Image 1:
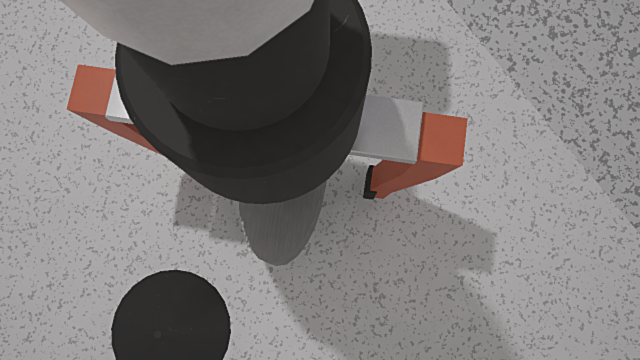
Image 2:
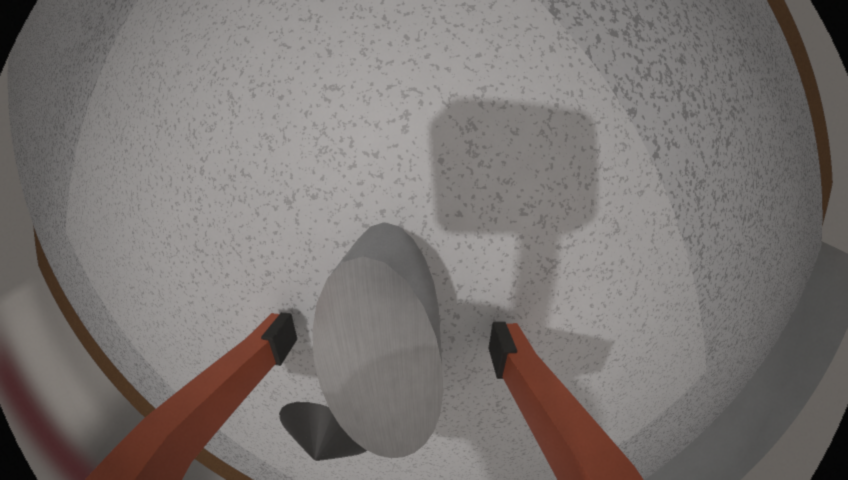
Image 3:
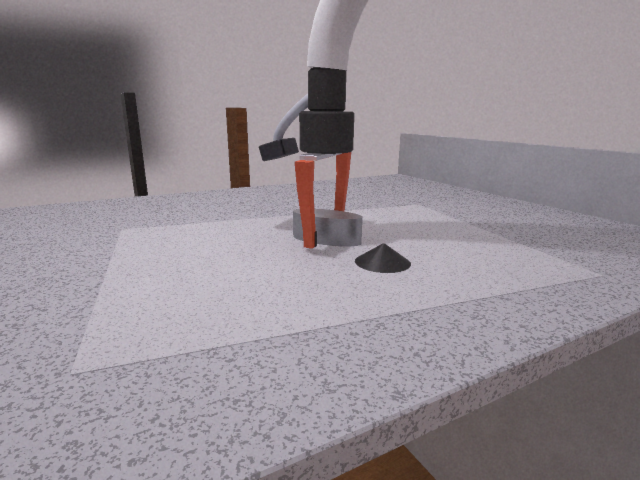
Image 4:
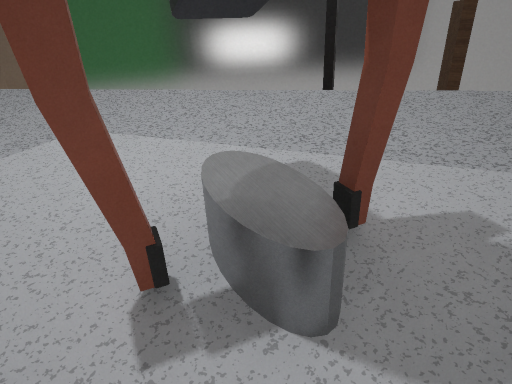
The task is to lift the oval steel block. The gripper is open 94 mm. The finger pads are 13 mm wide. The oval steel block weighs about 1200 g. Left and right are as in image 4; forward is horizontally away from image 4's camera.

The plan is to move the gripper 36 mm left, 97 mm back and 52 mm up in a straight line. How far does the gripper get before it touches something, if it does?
About 40 mm
